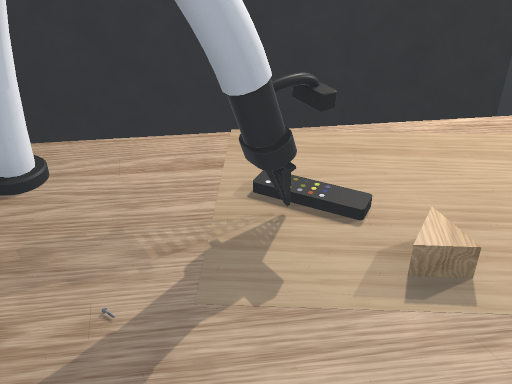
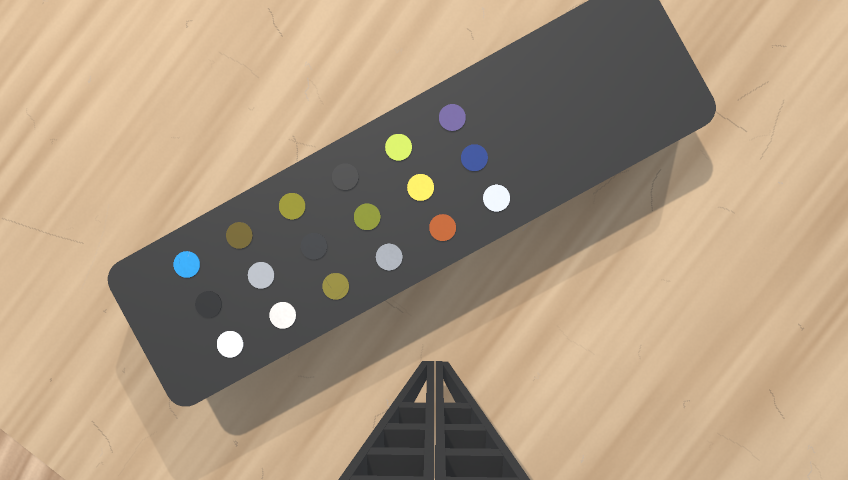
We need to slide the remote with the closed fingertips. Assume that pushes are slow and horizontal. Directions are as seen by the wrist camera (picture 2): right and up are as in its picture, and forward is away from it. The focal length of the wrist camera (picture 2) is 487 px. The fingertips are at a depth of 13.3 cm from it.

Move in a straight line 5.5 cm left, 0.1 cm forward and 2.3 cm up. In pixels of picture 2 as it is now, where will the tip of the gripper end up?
[237, 283]

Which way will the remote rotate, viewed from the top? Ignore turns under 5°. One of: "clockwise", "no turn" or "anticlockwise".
clockwise
